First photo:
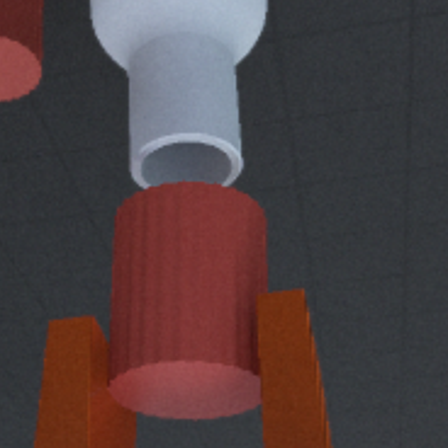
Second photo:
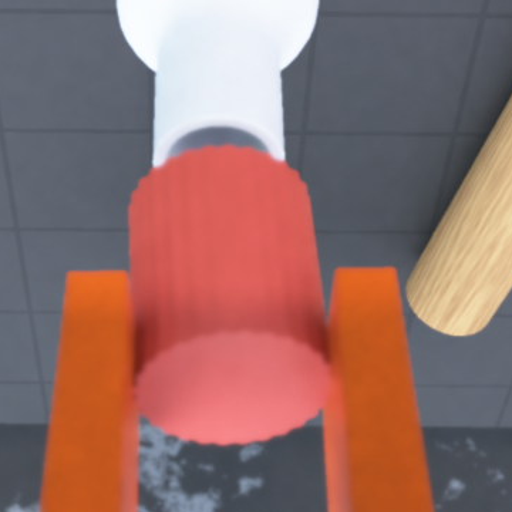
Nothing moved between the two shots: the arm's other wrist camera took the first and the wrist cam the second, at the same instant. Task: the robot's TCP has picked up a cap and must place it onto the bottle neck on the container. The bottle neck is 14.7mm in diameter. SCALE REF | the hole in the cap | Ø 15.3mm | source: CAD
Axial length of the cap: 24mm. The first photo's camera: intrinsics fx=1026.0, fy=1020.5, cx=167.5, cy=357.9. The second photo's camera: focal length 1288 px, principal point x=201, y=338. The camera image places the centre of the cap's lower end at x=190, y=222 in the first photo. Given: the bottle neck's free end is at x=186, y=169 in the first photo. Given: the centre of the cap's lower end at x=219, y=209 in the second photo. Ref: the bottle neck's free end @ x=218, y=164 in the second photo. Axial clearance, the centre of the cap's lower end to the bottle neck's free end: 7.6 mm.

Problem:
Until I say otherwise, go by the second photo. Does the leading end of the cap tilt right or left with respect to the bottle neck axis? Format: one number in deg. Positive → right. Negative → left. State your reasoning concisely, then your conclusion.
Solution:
Leading end at x=219, y=209
20 mm back along its center line: x=231, y=360
If it were straight, that would be at x=220, y=362
The difference has a component of 10.9 px right
At about 10.12 px/mm, that's 10.9 / 10.12 = 1.1 mm
Its tail end leans asin(1.1 / 20) = 3° that way, so its leading end points left
=> -3

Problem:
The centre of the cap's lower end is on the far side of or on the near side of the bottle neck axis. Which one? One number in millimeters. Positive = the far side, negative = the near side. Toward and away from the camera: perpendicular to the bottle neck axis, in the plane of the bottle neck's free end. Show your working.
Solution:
The second photo: leading end at x=219, y=209, bottle neck at x=218, y=164
The first photo: leading end at x=190, y=222, bottle neck at x=186, y=169
Let g be the gap along the axis, d the offset away from the second photo's camera, and s the offset to the right in the second photo
s ≈ 0.0 mm
In the second photo it looks 4.9 mm out along the axis: 0.73 g + 0.69 d = 4.9
In the first photo it looks 6.8 mm out along the axis: 0.82 g - 0.56 d + 0.1 s = 6.8
Solving: g = 7.6 mm, d = -1.0 mm
=> -1.0
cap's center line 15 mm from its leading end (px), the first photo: x=189, y=327
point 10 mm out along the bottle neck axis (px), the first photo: x=189, y=234
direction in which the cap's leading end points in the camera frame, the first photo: [0.02, -0.92, 0.39]
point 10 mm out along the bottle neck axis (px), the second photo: x=219, y=232
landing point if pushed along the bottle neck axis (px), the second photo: x=218, y=158
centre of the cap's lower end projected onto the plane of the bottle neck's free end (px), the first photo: x=187, y=173
